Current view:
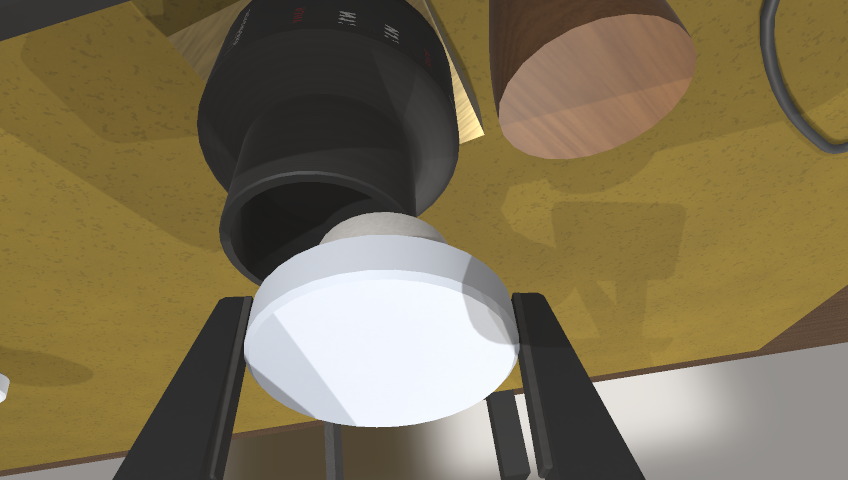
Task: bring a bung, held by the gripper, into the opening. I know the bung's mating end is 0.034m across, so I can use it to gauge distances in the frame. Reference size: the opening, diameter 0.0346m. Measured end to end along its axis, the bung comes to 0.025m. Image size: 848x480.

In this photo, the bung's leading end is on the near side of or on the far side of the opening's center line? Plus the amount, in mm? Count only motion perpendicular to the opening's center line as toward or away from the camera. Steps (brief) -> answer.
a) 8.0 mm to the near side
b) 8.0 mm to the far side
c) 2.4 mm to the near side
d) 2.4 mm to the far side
Leading end at (384, 261), opening at (320, 246)
Gap along the axis ≈ 0.8 mm
Pushed straight in, it lands at (384, 258)
Its miss has a component of 7.9 px to the far side
Scale that way ≈ 3.24 px/mm
Offset = 7.9 / 3.24 = 2.4 mm
Answer: d

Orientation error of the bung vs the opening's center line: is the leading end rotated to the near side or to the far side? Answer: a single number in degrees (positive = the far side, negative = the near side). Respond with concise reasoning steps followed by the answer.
If it were straight, the bung would be seen about 50° from end-on
It's seen about 47° from end-on
Its tail end leans 50 - 47 = 3° to the near side, so its leading end points to the far side
Answer: 3

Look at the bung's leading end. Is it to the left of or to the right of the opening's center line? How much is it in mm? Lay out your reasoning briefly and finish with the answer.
Leading end at (384, 261), opening at (320, 246)
Gap along the axis ≈ 0.8 mm
Pushed straight in, it lands at (384, 258)
Its miss has a component of 64.5 px right
Scale that way ≈ 4.96 px/mm
Offset = 64.5 / 4.96 = 13.0 mm
Answer: Right, 13.0 mm
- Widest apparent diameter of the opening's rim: 176 px
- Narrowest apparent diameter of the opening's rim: 115 px
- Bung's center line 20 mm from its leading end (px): (384, 343)
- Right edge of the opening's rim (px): (406, 252)
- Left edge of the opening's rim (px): (231, 241)
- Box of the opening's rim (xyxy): [230, 182, 406, 298]
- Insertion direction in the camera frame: [-0.04, -0.74, 0.68]
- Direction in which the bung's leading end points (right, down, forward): [-0.06, -0.71, 0.71]
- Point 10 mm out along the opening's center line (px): (315, 286)
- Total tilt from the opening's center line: 3 degrees
